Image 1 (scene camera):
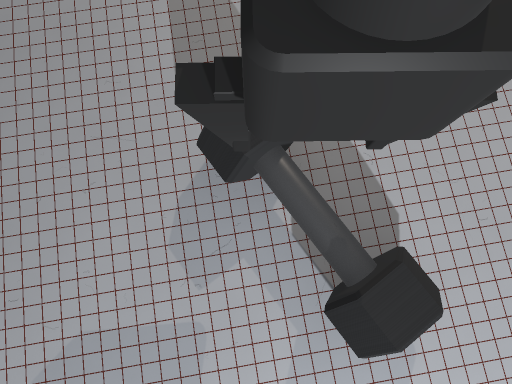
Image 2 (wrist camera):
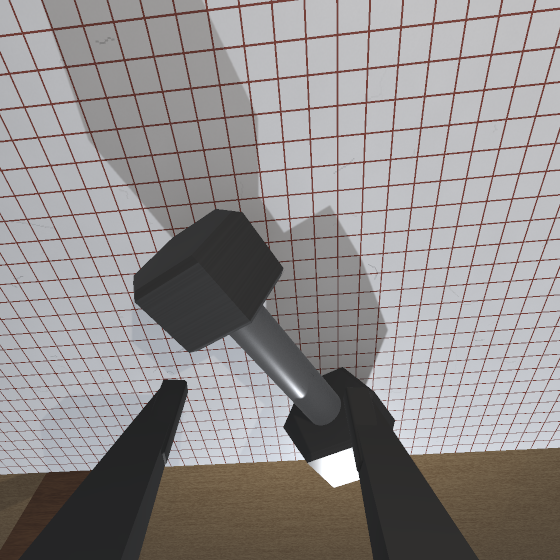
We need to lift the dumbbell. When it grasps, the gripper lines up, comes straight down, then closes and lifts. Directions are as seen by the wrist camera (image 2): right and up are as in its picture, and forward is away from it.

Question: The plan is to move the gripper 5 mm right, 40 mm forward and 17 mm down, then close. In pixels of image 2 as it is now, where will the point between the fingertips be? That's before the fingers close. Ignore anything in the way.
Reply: (279, 395)

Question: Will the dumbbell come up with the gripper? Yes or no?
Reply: No

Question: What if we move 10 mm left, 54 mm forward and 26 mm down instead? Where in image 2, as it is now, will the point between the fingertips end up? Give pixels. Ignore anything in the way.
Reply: (253, 403)

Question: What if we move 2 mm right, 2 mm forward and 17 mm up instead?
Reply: (271, 346)

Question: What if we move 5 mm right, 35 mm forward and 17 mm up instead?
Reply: (278, 333)

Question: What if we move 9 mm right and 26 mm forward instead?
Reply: (286, 371)
